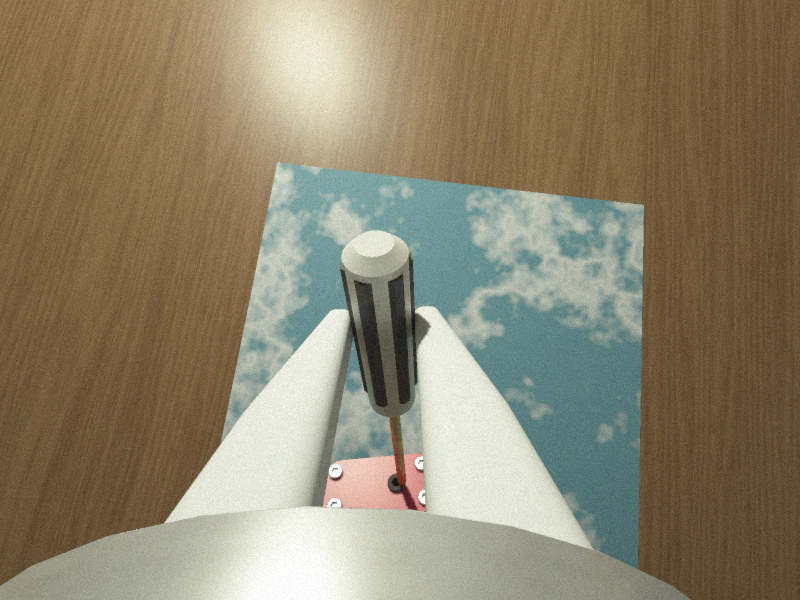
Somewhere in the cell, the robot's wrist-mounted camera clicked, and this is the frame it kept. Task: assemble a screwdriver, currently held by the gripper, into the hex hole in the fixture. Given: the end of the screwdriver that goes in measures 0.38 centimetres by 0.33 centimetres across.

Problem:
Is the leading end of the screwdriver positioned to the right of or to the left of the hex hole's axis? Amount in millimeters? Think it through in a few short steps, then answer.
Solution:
Tip at x=402, y=481, hex hole at x=396, y=482
Gap along the axis ≈ 2.2 mm
Pushed straight in, it lands at x=402, y=483
Its miss has a component of 5.9 px to the right
Scale that way ≈ 2.28 px/mm
Offset = 5.9 / 2.28 = 2.6 mm
So: Right, 2.6 mm
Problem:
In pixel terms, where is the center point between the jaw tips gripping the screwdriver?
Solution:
x=383, y=321
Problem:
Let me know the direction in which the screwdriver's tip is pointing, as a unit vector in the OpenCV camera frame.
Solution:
[0.05, 0.69, 0.73]
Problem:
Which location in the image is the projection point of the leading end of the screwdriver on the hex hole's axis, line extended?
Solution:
x=395, y=480
